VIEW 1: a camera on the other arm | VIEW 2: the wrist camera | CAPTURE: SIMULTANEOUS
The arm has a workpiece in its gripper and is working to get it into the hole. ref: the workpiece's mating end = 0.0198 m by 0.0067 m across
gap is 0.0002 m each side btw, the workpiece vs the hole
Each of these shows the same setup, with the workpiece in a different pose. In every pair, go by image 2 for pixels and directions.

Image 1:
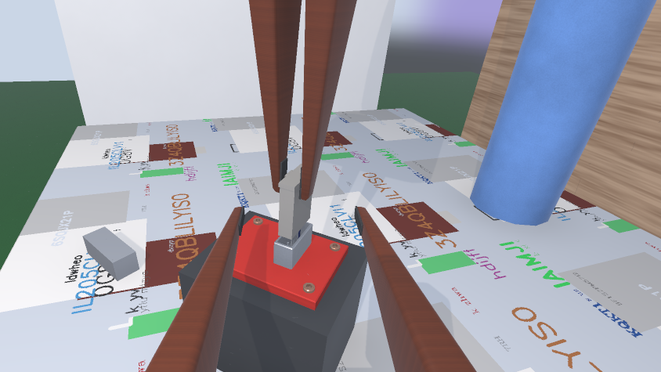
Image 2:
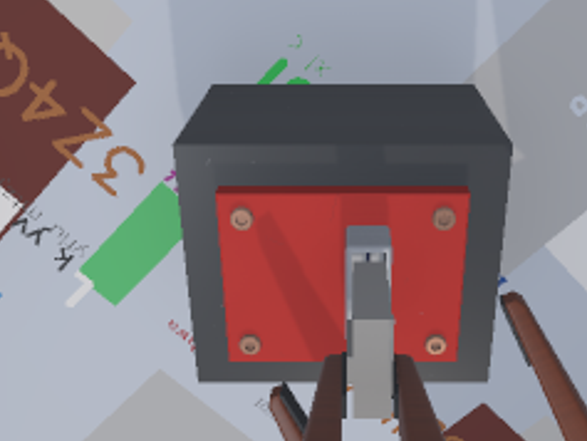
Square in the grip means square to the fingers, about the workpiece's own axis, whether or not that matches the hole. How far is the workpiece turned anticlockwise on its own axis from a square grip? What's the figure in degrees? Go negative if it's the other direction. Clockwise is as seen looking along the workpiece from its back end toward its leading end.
0

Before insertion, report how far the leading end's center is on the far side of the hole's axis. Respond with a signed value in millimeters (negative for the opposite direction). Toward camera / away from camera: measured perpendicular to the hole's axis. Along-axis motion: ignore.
0.0

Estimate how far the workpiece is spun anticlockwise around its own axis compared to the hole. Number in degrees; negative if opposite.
0

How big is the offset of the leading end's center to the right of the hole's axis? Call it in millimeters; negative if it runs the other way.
0.0

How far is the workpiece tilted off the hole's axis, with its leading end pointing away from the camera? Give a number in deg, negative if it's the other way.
0
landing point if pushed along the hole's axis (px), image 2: (368, 296)

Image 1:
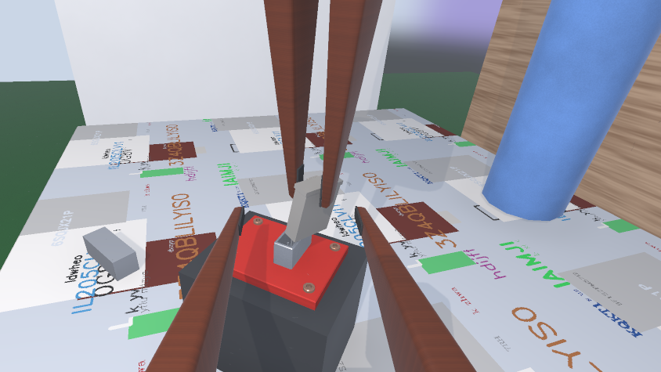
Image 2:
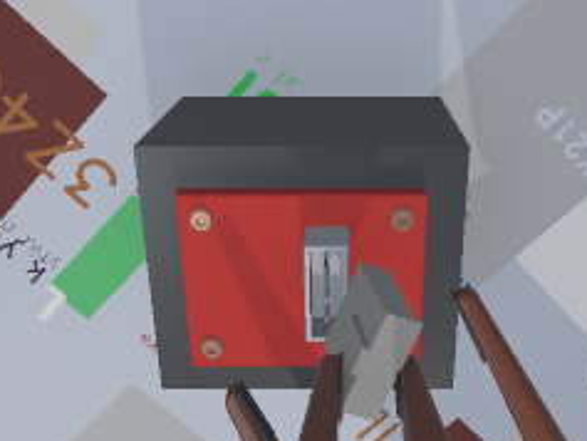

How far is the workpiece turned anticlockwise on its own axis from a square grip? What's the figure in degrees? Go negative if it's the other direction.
-23

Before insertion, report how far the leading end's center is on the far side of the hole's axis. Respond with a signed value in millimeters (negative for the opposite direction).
+0.9

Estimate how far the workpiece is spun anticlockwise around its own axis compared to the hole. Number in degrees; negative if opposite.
-23

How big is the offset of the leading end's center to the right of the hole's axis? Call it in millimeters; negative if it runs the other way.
+6.3

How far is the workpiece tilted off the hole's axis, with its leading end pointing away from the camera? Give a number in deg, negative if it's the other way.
0
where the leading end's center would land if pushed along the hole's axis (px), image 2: (355, 299)

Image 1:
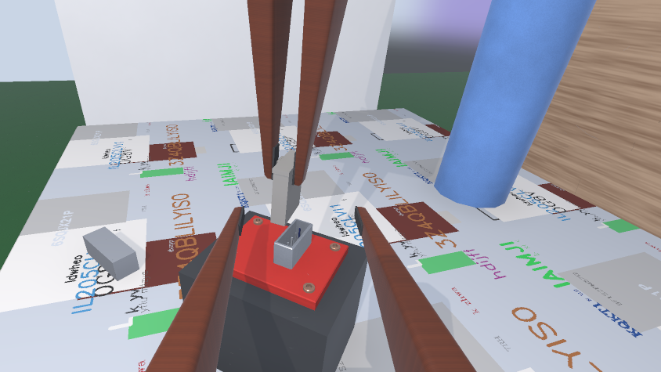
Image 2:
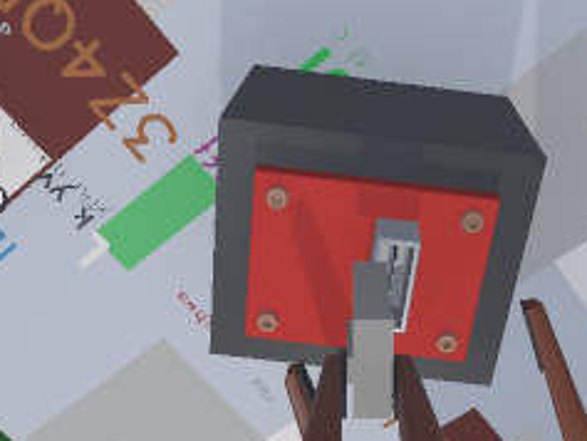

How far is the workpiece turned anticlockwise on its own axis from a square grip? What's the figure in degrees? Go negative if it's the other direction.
0

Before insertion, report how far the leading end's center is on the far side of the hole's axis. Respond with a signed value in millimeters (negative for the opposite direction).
-0.8

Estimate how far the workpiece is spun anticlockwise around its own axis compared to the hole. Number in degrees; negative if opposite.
+7

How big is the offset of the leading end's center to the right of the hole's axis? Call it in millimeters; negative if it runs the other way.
-5.0

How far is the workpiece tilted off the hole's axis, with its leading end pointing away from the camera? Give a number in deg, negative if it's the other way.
0
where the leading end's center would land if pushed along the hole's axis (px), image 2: (369, 284)

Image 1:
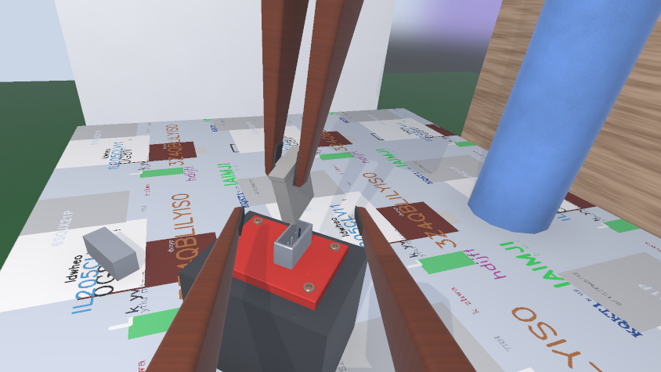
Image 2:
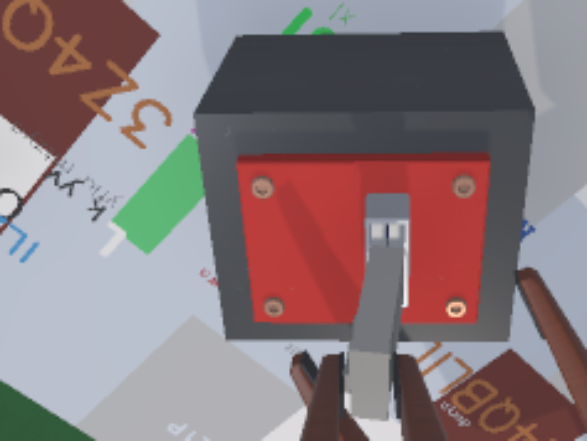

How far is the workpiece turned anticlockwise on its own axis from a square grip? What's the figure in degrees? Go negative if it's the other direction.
+2

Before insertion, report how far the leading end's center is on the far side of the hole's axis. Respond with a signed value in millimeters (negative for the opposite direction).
-3.3

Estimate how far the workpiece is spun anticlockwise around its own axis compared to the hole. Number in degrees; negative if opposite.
-1

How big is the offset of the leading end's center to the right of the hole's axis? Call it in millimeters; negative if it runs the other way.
-0.1

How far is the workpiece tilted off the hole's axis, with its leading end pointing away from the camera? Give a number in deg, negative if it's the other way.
-15
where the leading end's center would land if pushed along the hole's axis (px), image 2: (387, 252)

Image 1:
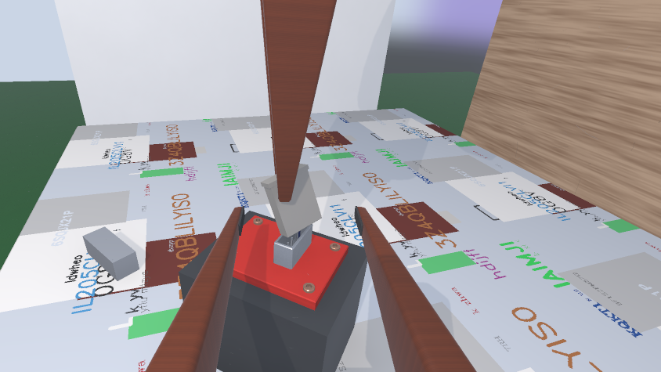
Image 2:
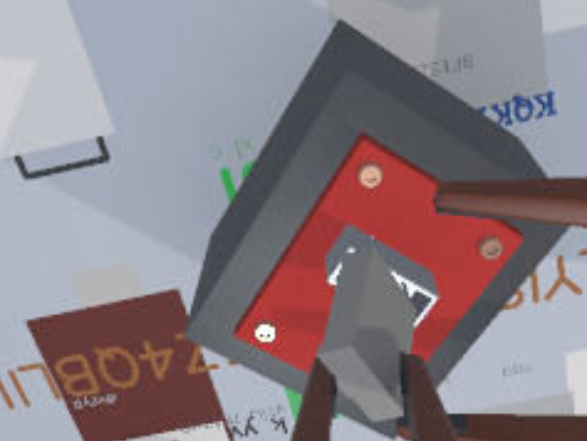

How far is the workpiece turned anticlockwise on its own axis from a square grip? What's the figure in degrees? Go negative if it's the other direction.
+29

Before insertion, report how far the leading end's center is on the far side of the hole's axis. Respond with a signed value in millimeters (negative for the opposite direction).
-3.4

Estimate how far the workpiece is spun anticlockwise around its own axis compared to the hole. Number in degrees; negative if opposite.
-29

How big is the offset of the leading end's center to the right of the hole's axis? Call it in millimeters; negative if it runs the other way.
-0.2

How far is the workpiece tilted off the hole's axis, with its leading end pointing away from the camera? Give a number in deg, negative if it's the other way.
-17
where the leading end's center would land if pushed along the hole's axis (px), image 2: (380, 275)
